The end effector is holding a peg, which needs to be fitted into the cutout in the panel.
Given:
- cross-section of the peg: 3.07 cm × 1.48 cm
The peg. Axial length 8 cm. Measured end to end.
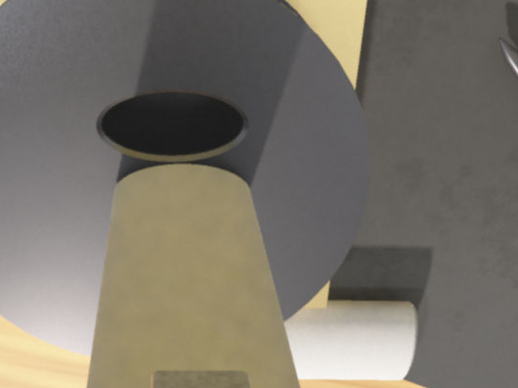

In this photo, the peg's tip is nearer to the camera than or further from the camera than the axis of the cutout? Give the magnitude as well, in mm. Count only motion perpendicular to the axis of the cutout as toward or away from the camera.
16.0 mm further
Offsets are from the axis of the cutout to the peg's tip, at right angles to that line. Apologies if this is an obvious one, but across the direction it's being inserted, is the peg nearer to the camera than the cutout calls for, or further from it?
further
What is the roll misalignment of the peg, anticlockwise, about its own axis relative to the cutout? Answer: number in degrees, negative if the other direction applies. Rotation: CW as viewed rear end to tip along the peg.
0
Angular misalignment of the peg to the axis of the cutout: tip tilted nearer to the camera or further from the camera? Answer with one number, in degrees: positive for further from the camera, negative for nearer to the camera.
0
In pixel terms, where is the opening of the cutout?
[172, 126]
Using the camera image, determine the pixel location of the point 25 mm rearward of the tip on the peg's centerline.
[185, 255]
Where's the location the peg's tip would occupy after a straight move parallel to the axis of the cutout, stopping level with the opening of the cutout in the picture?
[181, 190]
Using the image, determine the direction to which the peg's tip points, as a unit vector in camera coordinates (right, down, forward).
[0.00, -0.41, 0.91]
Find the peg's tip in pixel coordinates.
[181, 190]
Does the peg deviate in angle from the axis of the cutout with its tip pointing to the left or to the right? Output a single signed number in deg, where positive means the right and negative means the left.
0
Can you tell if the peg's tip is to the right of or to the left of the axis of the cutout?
right
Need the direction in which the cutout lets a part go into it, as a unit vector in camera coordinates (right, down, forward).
[0.00, -0.40, 0.91]
